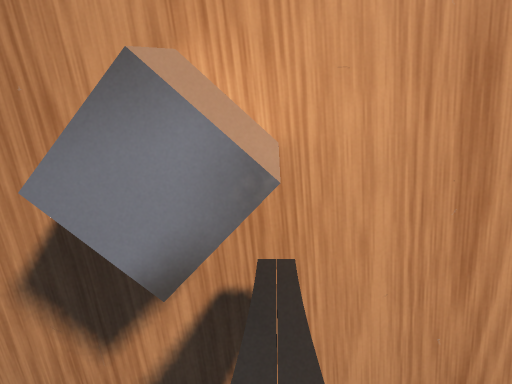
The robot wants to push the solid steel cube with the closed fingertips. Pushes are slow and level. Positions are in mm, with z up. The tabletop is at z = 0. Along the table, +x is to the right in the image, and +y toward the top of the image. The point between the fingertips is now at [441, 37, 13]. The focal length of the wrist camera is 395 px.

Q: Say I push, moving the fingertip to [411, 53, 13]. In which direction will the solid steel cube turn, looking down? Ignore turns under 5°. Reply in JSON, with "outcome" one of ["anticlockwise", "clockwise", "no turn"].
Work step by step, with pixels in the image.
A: The push goes from [276, 274] to [178, 224].
In the image, it goes mostly left.
The center of mass is at [170, 163]. Projected to the push's height, it's at [176, 157].
The push's line passes below the center of mass.
Pushing left, below the center of mass, turns it clockwise.
Answer: {"outcome": "clockwise"}
